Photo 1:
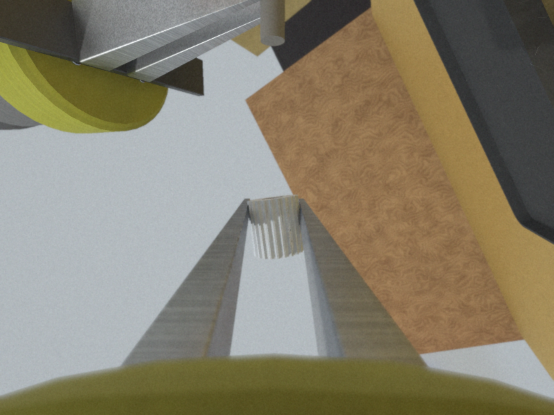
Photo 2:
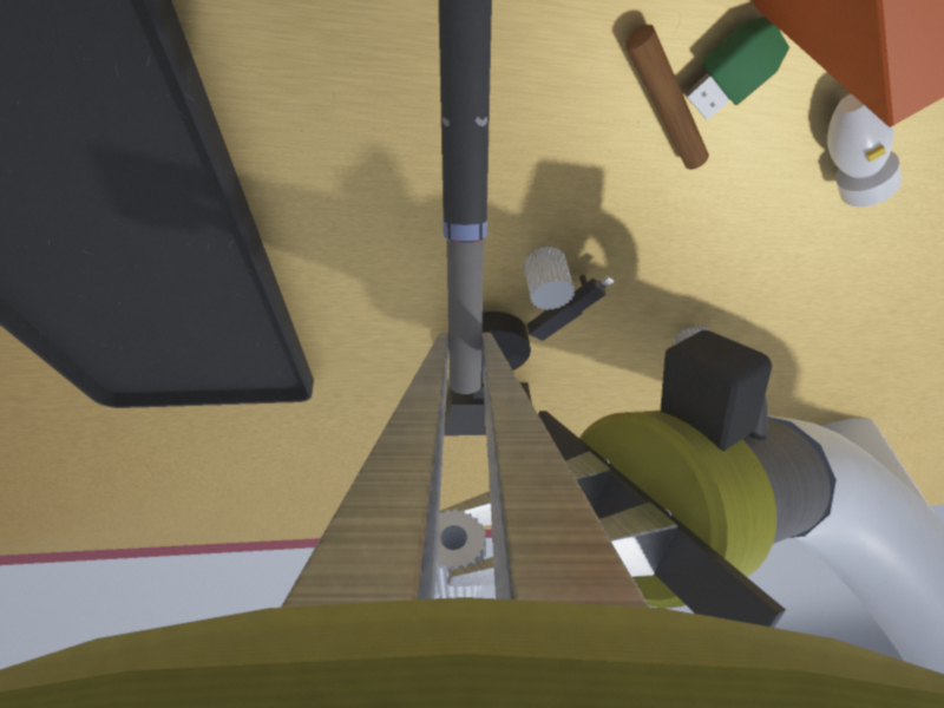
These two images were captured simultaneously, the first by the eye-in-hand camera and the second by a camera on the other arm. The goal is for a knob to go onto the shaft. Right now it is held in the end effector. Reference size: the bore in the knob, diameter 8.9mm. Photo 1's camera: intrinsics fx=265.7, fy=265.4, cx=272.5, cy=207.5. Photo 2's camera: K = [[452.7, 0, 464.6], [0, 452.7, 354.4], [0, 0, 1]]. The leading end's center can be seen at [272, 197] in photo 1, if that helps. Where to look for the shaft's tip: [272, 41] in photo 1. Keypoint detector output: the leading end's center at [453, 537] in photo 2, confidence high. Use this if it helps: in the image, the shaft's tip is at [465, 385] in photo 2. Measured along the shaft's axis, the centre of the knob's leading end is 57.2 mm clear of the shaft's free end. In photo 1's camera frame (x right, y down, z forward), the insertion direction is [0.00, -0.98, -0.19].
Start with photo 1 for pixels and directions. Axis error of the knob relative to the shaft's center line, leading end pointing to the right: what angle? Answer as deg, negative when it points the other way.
-7.2
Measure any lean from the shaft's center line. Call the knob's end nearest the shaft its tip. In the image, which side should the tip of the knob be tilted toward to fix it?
Right
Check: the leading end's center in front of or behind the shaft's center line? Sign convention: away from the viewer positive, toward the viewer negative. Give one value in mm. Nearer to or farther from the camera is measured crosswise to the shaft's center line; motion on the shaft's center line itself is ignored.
4.3
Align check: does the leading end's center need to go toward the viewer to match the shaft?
yes
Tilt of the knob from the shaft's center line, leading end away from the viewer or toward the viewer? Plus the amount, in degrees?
5.6° away
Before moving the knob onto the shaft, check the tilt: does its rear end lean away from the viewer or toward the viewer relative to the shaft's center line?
toward
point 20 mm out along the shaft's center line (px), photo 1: [272, 100]
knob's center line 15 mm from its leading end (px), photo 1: [277, 233]
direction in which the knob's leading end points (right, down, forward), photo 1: [-0.13, -0.99, -0.09]
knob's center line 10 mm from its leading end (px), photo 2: [454, 553]
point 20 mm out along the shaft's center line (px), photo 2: [465, 443]
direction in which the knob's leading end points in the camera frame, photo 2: [-0.02, -0.80, -0.60]
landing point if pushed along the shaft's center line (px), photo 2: [451, 389]
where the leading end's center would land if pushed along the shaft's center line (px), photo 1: [272, 46]
